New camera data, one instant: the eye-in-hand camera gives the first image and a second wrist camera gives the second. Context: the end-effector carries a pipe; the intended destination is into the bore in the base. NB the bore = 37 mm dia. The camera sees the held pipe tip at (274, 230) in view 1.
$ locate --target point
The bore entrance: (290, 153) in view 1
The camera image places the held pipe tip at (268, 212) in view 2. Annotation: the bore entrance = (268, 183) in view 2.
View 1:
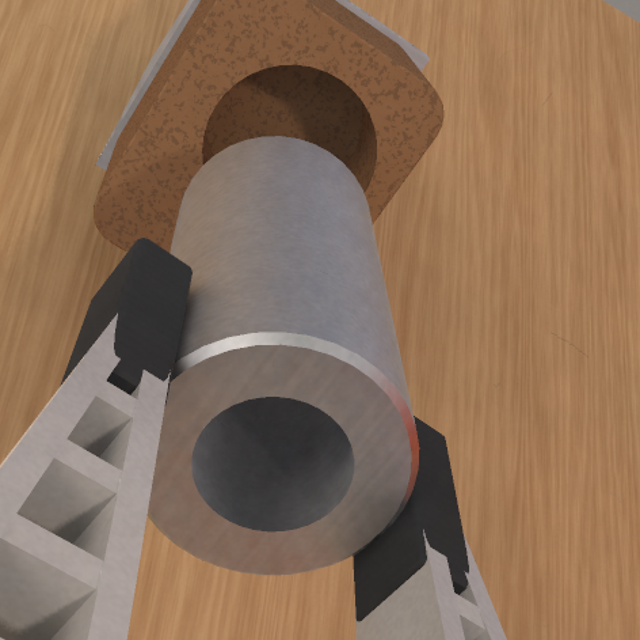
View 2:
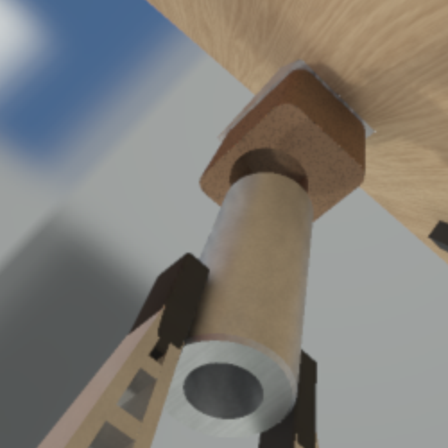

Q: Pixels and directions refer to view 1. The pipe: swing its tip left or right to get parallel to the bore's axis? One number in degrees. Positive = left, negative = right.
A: +3
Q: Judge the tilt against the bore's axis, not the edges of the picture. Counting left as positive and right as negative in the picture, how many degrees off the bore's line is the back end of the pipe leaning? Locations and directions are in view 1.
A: 3°
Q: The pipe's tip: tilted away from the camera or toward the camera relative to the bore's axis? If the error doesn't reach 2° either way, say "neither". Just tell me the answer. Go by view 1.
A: neither
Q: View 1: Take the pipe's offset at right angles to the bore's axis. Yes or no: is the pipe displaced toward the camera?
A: No
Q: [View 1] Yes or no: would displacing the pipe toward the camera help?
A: Yes
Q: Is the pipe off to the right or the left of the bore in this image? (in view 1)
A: The left
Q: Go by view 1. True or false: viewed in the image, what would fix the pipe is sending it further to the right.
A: True
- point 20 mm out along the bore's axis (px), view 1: (295, 182)
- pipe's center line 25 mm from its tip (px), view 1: (274, 286)
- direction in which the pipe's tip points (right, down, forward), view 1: [0.00, -0.47, 0.88]
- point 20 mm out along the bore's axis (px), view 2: (259, 208)
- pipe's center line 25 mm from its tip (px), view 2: (257, 253)
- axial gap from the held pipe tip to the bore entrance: 0.0293 m
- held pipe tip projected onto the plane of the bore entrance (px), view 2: (280, 174)
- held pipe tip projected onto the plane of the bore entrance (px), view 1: (269, 182)
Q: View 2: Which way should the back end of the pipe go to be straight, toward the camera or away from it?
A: Away from the camera, by 2°.
